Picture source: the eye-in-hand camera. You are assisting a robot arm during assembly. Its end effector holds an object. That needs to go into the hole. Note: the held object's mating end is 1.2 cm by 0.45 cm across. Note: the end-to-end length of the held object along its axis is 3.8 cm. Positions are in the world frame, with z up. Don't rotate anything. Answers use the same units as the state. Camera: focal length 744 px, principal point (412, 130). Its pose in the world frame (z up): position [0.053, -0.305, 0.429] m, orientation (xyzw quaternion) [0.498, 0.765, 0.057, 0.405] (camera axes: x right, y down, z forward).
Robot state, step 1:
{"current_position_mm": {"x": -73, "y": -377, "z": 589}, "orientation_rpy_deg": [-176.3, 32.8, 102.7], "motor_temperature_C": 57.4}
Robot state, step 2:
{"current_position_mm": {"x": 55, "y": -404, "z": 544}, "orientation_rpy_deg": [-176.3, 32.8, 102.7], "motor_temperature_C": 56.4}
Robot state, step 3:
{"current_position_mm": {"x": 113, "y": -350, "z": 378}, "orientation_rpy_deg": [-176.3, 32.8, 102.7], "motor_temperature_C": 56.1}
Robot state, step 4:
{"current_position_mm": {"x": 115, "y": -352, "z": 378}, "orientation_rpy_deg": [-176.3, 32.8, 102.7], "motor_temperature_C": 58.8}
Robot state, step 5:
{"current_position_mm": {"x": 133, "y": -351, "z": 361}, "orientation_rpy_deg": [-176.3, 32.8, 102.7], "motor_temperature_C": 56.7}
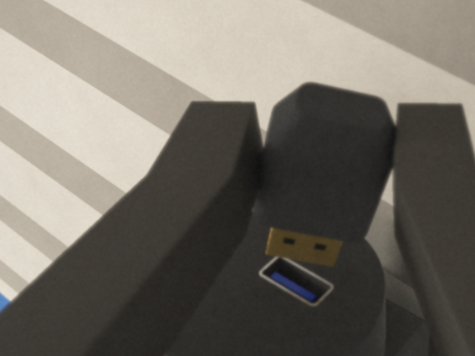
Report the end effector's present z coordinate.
361
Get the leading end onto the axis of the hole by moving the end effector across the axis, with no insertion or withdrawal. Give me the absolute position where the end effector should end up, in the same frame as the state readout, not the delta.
{"x": 133, "y": -351, "z": 363}
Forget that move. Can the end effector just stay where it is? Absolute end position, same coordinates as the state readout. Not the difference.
{"x": 133, "y": -351, "z": 361}
